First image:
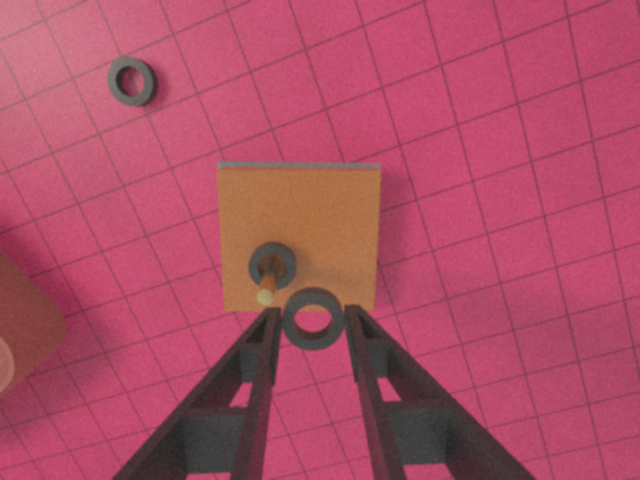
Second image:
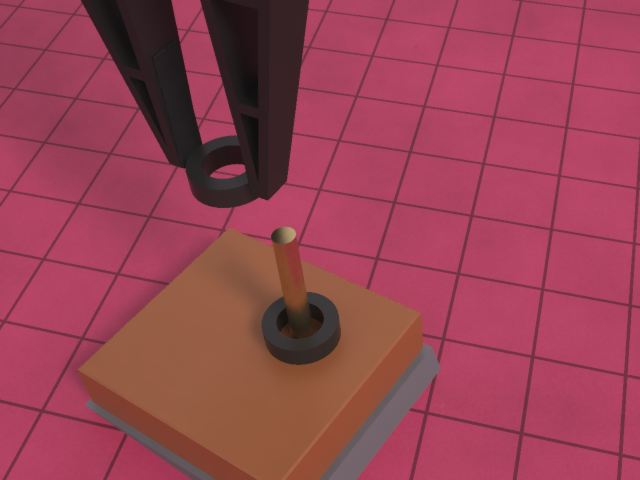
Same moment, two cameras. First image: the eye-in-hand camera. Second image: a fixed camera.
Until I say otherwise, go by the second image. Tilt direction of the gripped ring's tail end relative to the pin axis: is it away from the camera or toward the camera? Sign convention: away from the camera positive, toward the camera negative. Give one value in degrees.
0
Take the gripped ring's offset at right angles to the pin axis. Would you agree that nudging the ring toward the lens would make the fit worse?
No
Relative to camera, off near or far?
Far
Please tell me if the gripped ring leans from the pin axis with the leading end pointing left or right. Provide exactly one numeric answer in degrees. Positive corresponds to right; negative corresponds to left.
0
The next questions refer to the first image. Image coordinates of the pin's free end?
(265,297)
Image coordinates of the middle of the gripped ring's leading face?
(312,314)
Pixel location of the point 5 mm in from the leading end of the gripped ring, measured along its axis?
(313,321)
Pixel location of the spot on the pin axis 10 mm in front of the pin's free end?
(262,309)
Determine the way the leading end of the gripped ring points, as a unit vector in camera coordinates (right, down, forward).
[-0.03, -0.27, 0.96]
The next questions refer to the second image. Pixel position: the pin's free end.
(283,235)
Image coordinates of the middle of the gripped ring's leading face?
(232,180)
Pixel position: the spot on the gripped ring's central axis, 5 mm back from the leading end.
(228,165)
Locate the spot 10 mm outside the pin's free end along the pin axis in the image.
(277,204)
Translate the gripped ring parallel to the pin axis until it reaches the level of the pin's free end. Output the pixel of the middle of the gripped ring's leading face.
(238,205)
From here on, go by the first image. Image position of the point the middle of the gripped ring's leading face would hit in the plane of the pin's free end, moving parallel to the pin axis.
(312,304)
